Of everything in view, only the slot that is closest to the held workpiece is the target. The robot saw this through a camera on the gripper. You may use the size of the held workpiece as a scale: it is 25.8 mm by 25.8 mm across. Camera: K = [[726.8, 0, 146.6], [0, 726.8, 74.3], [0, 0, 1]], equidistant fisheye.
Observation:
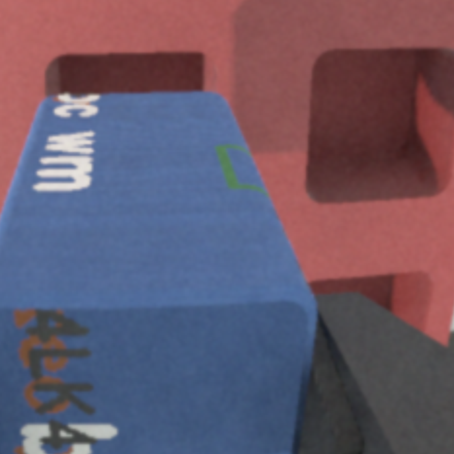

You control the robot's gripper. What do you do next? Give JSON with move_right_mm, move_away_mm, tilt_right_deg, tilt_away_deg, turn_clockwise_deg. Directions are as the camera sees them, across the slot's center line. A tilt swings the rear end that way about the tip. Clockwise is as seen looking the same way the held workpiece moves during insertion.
{"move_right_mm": -0.3, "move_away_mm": 0.8, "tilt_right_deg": 0, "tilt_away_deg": 0, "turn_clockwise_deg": 0}
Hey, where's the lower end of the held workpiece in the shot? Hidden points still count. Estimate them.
(134, 180)
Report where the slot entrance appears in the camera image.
(132, 135)
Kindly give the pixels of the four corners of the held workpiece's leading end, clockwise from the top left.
(43, 100), (222, 95), (218, 252), (54, 256)
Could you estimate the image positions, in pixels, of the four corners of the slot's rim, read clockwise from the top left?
(43, 54), (217, 50), (215, 209), (52, 212)
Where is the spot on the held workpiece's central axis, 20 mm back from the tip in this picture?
(137, 250)
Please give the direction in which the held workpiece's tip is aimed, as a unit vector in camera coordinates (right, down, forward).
[-0.03, -0.27, 0.96]
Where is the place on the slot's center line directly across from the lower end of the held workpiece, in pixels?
(133, 185)
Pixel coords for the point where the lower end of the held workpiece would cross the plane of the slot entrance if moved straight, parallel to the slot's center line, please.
(133, 130)
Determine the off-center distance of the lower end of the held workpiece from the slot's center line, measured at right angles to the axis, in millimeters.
1
